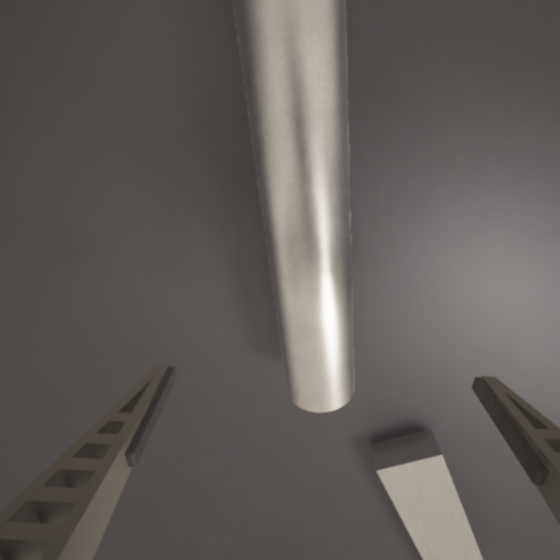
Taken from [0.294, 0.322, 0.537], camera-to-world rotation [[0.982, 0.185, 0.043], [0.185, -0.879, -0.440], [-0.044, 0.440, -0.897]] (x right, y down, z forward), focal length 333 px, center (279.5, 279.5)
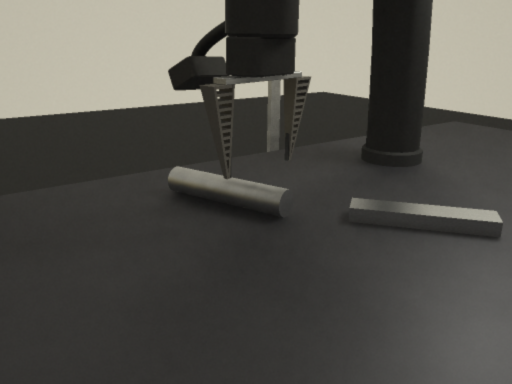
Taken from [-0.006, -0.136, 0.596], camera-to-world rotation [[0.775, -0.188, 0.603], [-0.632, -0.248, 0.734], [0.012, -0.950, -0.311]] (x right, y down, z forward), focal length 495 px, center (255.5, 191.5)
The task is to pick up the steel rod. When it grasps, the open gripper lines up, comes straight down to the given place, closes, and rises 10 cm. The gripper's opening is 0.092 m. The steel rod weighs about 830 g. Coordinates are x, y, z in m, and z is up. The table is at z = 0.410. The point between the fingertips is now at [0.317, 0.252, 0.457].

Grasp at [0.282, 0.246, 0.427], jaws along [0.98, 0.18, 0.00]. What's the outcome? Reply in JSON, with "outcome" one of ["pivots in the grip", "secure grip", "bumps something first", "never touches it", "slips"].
{"outcome": "bumps something first"}
